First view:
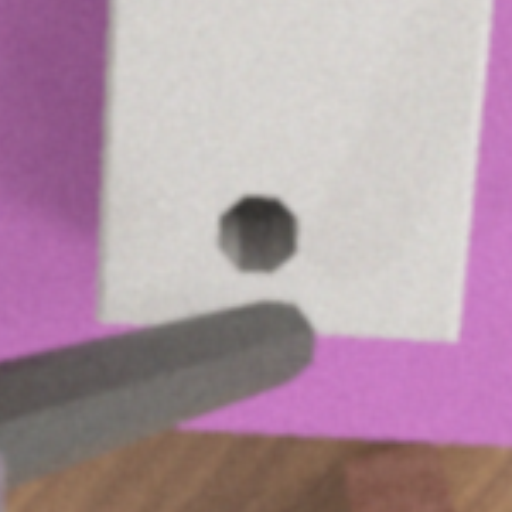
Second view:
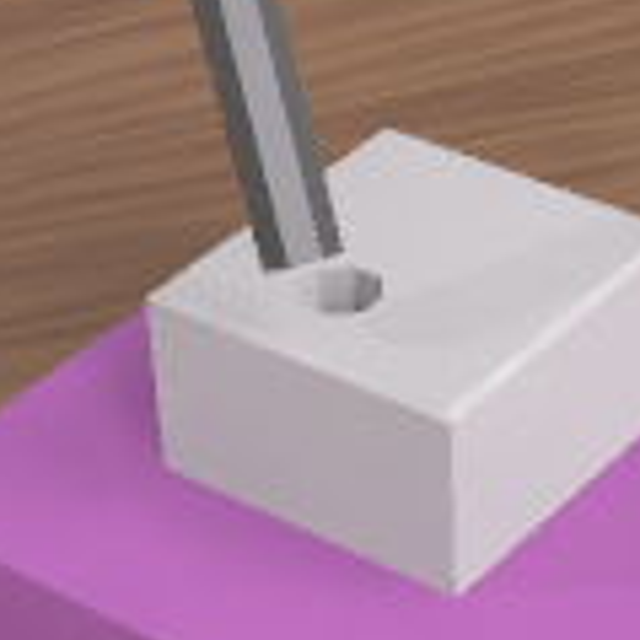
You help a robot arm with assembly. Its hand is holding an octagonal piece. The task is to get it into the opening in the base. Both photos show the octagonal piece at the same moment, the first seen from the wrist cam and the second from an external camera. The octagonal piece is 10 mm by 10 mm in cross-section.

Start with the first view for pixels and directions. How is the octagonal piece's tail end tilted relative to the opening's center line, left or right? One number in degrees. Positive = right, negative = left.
-24
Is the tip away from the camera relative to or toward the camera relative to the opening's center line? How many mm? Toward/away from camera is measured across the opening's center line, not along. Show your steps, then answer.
The first view: tip at (277, 340), opening at (258, 234)
The second view: tip at (302, 261), opening at (339, 290)
Let g be the gap along the axis, d the offset away from the first view's camera, and s the offset to the right in the first view
s ≈ 1.8 mm
In the first view it looks 13.3 mm out along the axis: 0.31 g + 0.95 d - 0.01 s = 13.3
In the second view it looks 3.9 mm out along the axis: 0.84 g - 0.46 d - 0.31 s = 3.9
Solving: g = 11.0 mm, d = 10.4 mm
So: Away, 10.4 mm
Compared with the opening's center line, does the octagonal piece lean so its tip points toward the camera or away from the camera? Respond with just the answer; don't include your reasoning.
Away
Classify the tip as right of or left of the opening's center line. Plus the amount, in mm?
Right, 1.8 mm
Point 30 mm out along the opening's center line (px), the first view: (261, 320)
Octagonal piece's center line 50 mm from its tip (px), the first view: (66, 405)
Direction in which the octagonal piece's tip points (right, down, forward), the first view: [0.39, 0.04, 0.92]
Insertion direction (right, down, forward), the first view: [-0.03, -0.22, 0.97]
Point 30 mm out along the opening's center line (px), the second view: (327, 79)
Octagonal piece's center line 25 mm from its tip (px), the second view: (249, 57)
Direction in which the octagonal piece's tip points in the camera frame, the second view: [0.25, 0.94, 0.24]
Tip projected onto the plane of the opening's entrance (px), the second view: (308, 336)
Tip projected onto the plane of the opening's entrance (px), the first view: (275, 308)
